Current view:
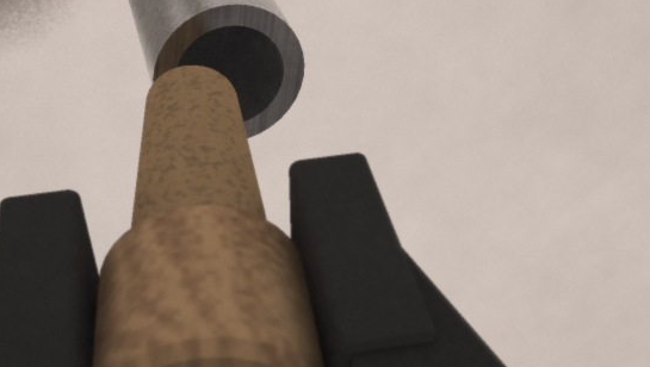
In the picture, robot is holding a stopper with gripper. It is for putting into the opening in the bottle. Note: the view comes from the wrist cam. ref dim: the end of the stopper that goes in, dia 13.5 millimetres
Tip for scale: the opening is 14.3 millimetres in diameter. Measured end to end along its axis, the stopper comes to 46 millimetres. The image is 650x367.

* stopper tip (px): (191, 105)
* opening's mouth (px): (229, 77)
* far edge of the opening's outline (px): (245, 120)
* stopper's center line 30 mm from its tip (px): (202, 280)
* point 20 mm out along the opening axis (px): (267, 163)
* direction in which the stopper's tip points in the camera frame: [-0.07, -0.63, 0.78]
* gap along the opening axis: 0.7 cm
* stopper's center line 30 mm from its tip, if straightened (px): (247, 267)
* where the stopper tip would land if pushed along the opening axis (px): (182, 77)

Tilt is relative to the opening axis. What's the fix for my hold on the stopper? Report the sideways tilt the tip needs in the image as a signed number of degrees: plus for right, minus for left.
-8.2°

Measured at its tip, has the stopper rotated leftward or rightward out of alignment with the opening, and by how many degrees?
Rightward, 8.2°

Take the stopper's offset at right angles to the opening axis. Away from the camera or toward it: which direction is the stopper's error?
Toward the camera.

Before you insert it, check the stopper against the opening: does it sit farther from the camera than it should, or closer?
Closer
